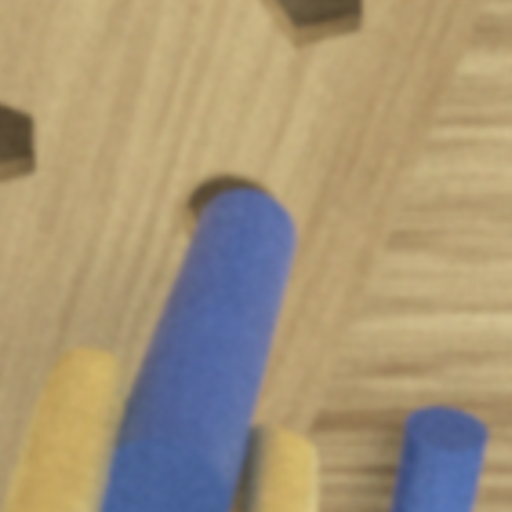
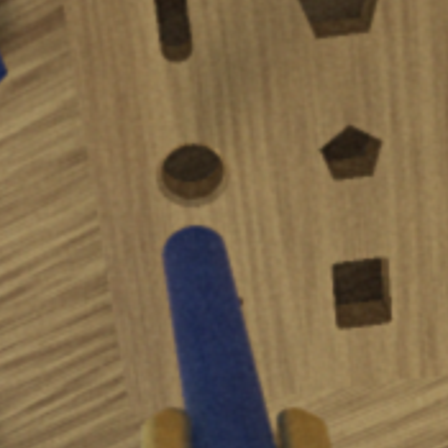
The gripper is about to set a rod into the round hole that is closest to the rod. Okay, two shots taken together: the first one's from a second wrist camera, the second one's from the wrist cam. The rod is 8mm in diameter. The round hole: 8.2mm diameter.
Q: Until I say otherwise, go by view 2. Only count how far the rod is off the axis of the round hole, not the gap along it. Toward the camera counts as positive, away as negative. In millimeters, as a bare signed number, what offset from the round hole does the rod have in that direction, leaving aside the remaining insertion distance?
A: -4
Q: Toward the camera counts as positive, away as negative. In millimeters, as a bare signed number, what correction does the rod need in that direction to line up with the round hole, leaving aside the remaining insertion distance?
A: 4
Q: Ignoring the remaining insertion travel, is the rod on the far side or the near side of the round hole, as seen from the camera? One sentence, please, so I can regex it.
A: It is on the far side.
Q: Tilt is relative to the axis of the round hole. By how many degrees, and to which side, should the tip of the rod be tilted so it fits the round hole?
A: 3° to the right
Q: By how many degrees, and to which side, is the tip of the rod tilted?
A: 3° to the left
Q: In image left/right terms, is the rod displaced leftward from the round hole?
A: Yes
